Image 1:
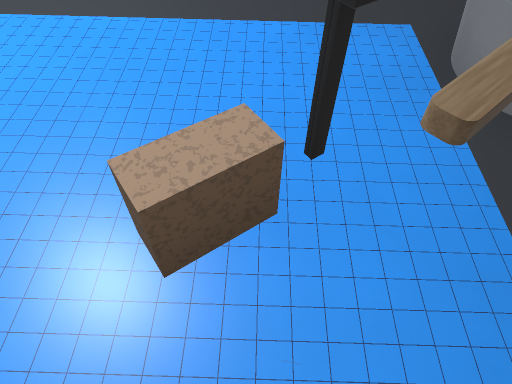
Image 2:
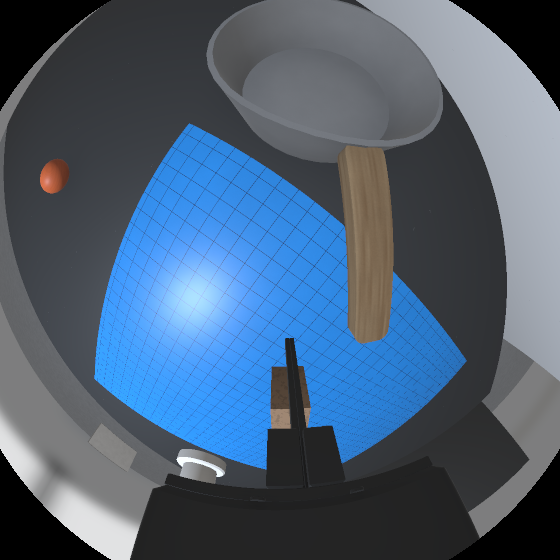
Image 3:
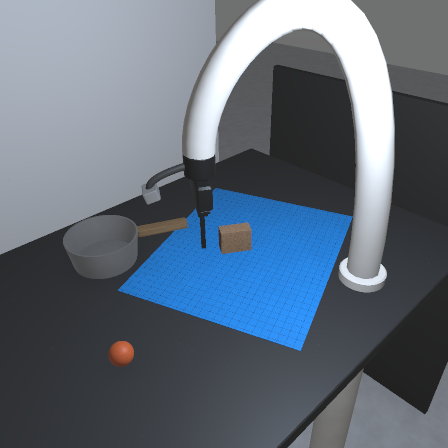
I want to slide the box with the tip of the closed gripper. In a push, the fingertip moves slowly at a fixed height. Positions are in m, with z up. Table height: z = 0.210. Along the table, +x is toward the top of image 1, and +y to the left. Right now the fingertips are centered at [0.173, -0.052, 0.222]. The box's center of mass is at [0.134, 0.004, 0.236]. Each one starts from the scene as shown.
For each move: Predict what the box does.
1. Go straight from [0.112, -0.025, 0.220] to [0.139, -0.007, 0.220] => It slides, and turns counterclockwise by about 20° (seen from above).
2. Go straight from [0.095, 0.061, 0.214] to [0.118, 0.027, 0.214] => It slides along with almost no turn.
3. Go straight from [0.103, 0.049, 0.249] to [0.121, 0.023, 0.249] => It slides along with almost no turn.
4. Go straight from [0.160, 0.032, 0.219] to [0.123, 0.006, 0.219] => It slides, and turns counterclockwise by about 30° (seen from above).
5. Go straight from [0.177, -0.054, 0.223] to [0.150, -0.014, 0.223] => It slides along with almost no turn.
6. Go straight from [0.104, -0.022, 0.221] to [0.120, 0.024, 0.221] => It slides, and turns clockwise by about 25° (seen from above).
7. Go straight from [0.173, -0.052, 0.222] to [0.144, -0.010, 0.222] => It slides along with almost no turn.
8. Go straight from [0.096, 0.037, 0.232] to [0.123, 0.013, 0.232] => It slides along with almost no turn.
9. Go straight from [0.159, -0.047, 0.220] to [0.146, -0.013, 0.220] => It slides along with almost no turn.
